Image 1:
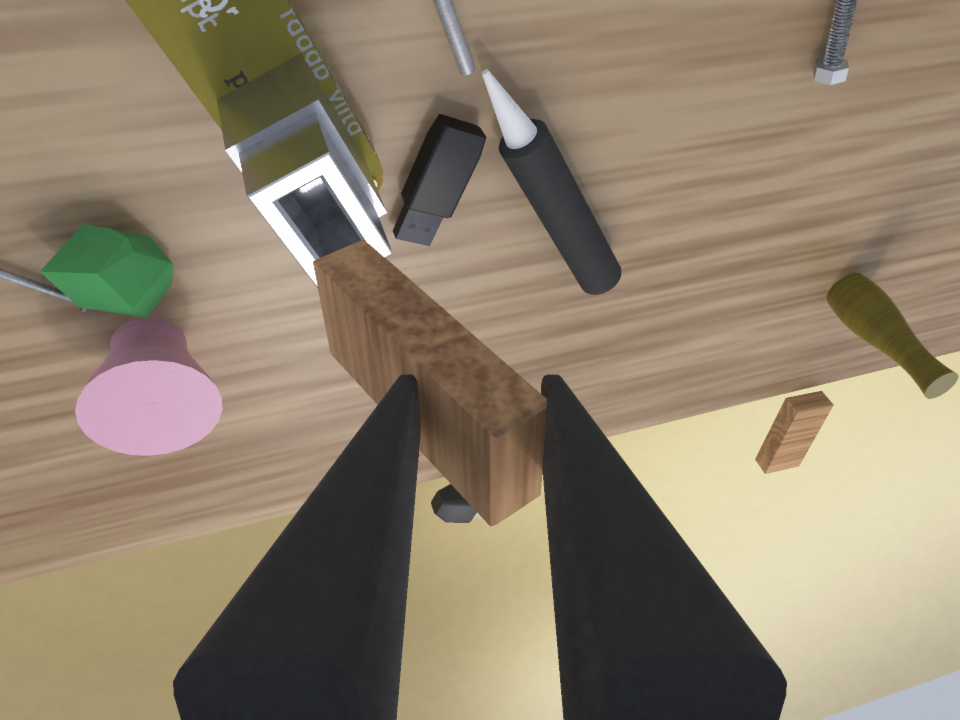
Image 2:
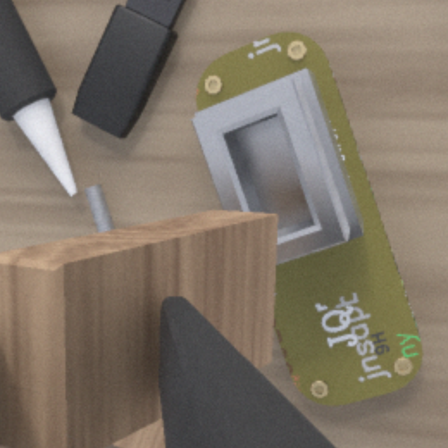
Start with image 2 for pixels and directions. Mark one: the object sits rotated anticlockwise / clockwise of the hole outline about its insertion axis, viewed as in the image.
clockwise
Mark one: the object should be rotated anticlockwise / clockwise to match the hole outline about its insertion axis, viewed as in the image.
anticlockwise
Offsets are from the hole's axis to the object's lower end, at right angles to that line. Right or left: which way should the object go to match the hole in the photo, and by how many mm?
Left, 1 mm
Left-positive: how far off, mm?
-1 mm
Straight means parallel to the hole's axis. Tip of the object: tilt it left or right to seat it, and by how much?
Left by 20°
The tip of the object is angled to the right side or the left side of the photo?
It is angled to the right side.
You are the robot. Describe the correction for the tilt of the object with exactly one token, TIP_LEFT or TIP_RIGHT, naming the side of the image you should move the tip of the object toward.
TIP_LEFT
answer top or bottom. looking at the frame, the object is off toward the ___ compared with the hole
bottom
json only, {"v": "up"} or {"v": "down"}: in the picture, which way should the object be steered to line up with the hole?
{"v": "up"}
